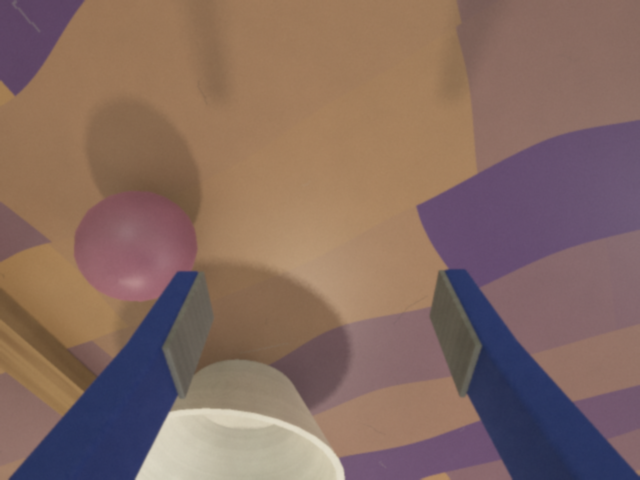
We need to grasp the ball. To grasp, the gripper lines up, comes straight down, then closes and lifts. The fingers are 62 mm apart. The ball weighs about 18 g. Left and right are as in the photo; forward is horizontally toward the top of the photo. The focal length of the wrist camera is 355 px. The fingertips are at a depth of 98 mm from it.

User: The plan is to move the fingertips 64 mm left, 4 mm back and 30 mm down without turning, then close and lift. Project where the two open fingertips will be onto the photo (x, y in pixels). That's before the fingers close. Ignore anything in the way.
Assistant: (55, 249) and (229, 248)

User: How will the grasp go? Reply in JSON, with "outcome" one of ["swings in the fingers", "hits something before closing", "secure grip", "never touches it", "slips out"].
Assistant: {"outcome": "secure grip"}

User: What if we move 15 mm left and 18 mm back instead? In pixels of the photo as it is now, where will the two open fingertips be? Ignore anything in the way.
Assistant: (170, 342) and (374, 341)

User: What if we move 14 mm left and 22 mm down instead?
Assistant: (183, 251) and (371, 249)

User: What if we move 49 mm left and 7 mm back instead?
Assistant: (43, 314) and (258, 313)
